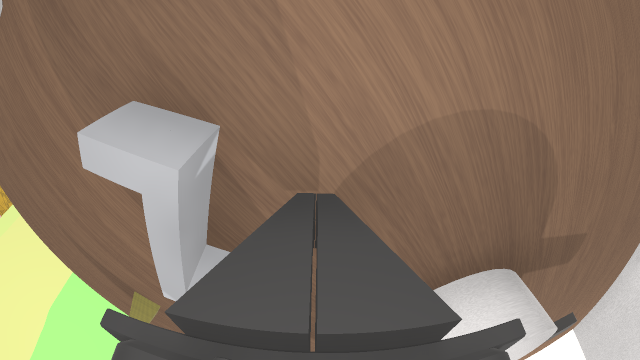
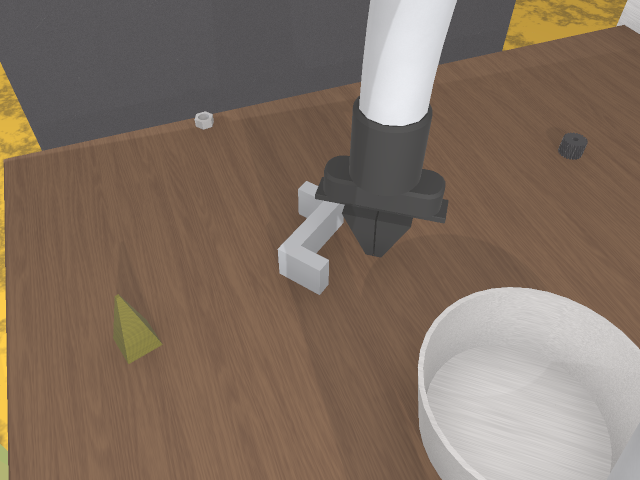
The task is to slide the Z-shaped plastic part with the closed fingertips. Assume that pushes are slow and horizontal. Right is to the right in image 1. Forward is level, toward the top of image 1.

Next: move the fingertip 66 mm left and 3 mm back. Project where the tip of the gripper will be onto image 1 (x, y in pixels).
(175, 208)

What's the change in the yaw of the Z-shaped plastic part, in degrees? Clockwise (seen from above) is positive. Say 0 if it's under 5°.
-19

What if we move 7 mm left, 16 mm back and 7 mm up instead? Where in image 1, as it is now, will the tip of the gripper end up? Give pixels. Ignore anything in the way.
(299, 246)

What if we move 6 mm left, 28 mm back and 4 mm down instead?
(303, 244)

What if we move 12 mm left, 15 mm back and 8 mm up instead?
(287, 246)
